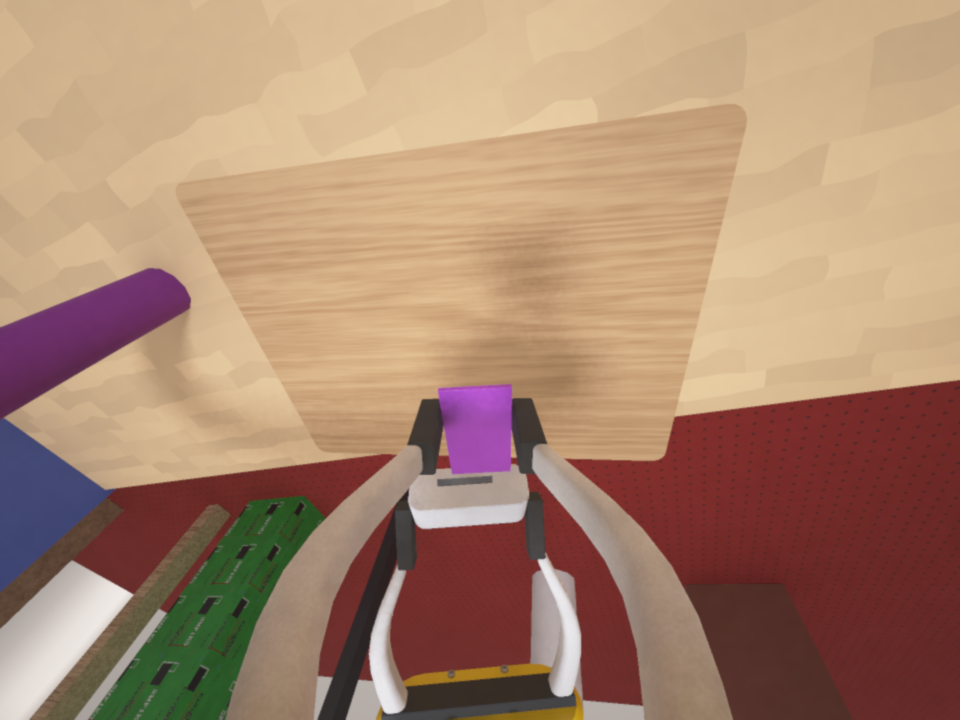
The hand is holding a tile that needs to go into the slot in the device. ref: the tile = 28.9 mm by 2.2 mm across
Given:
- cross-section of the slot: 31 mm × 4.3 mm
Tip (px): (481, 471)
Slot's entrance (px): (465, 481)
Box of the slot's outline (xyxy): [437, 475, 493, 486]
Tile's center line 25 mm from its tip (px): (478, 439)
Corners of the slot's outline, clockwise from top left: (437, 479), (492, 475), (493, 482), (437, 486)
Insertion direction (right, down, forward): [0.00, 0.70, 0.72]
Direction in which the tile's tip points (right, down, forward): [0.05, 0.77, 0.64]
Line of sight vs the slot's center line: 25 deg
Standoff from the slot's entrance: 24.9 mm
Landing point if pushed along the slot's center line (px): (481, 492)
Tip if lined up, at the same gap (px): (463, 458)
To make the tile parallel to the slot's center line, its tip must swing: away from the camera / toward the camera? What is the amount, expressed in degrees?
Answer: Away, 6 deg
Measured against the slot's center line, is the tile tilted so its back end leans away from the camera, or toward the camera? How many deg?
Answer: Away, 6 deg
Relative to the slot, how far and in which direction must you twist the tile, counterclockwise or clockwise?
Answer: Twist it 2° counterclockwise.
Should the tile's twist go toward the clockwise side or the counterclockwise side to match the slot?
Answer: counterclockwise
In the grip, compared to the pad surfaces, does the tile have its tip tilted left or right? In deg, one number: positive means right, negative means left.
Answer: 3
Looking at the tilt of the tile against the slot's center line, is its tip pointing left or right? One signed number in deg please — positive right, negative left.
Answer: 2
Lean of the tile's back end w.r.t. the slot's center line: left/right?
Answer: Left
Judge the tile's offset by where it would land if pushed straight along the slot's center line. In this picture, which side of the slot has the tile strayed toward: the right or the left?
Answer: It has strayed toward the right.
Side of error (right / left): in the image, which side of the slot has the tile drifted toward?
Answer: Right
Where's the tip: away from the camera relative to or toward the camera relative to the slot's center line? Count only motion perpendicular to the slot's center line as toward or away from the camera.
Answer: Toward
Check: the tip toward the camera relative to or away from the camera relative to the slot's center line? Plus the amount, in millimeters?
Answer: Toward, 7.0 mm
